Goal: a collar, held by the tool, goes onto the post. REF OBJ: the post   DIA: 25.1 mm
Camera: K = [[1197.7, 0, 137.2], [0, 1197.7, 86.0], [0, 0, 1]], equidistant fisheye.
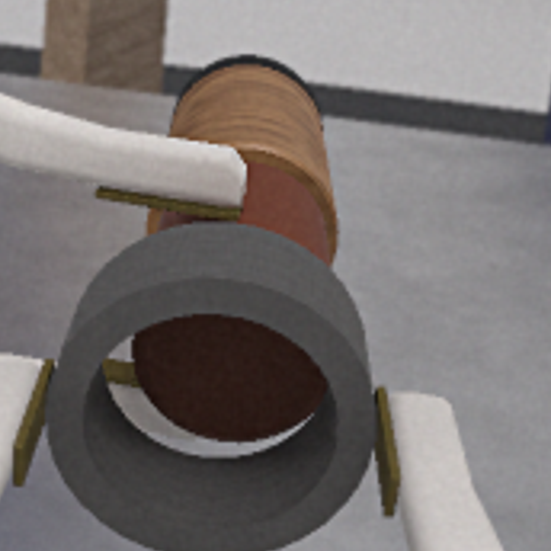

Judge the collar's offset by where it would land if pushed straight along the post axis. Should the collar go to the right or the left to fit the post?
It should go to the right.
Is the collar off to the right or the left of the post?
It's off to the left.
